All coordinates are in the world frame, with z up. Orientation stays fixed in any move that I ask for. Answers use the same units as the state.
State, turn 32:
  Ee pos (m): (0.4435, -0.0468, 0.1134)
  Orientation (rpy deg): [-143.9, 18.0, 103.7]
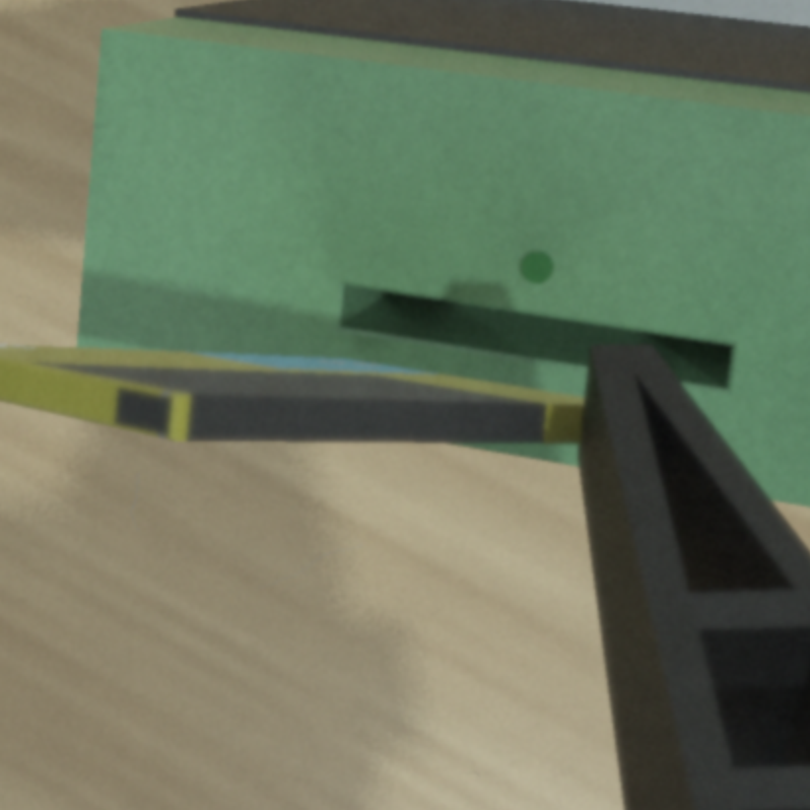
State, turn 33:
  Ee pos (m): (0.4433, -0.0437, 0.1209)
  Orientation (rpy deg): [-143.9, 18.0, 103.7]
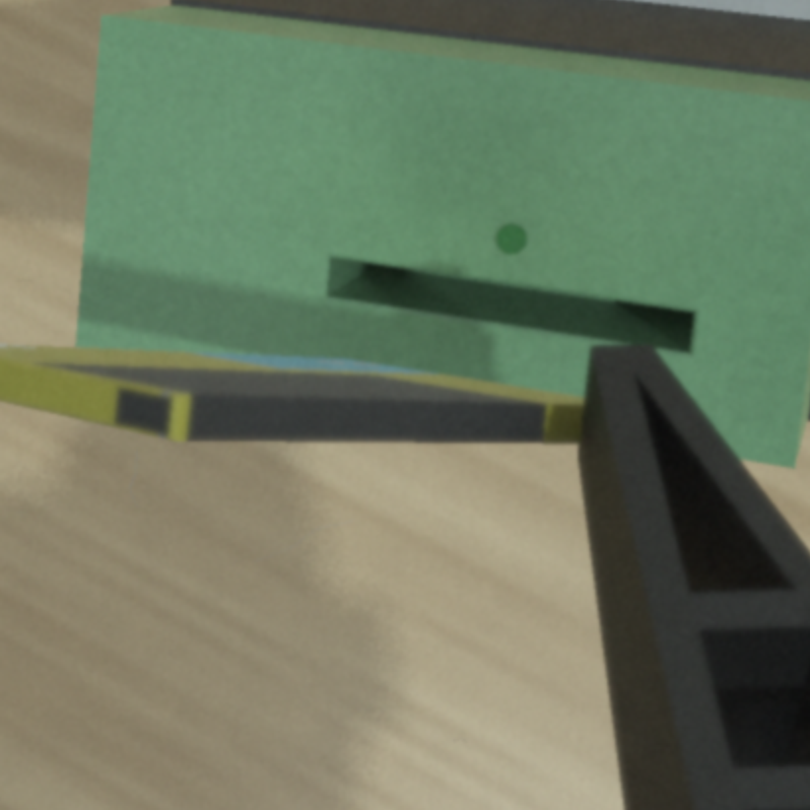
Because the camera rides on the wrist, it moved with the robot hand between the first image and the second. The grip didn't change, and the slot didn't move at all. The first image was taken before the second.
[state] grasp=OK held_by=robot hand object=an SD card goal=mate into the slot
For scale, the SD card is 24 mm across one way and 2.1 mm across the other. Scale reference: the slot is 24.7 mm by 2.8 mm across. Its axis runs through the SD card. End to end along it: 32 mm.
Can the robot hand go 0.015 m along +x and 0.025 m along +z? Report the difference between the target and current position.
(0.0150, 0.0000, 0.0250)

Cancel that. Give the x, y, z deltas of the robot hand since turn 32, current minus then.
(-0.0002, 0.0031, 0.0075)
